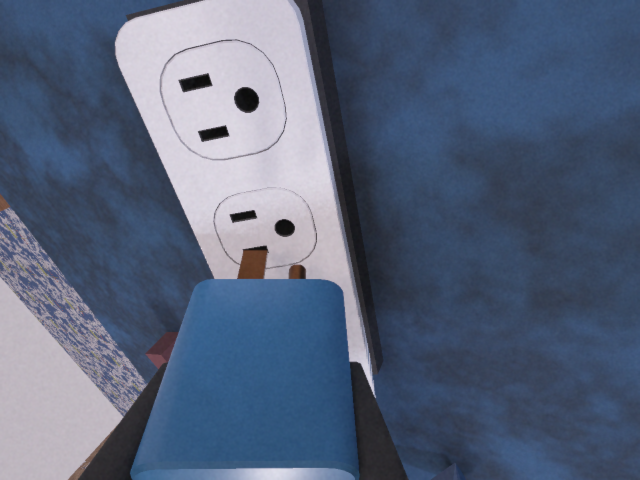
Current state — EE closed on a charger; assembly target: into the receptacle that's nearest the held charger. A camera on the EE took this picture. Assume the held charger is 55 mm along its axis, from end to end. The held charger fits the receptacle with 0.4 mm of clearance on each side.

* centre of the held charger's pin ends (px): (276, 269)
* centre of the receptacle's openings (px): (265, 231)
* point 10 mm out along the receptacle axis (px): (261, 249)
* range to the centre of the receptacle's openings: 11.6 cm
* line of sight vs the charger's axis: 43°
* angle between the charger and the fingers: 0°
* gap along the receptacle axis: 14.3 mm
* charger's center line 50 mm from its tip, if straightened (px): (244, 452)
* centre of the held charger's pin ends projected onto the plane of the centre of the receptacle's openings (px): (281, 241)

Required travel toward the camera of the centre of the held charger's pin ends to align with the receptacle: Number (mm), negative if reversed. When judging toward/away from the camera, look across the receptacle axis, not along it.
2.5

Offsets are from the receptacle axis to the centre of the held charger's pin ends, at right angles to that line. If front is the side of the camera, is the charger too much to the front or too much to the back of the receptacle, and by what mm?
Too much to the back, 2.5 mm.

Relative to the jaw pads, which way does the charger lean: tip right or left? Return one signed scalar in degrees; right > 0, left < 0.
0

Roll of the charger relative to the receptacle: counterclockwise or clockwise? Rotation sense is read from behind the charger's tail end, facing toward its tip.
clockwise

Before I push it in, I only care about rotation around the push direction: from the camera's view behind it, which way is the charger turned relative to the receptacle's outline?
Clockwise

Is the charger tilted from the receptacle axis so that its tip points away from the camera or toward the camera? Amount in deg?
toward, 5°

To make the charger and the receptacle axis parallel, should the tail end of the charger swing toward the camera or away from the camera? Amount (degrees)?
toward, 5°

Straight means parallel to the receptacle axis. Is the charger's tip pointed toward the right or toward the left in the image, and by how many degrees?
Toward the left, 2°

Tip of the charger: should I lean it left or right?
Right.
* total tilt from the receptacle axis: 5°
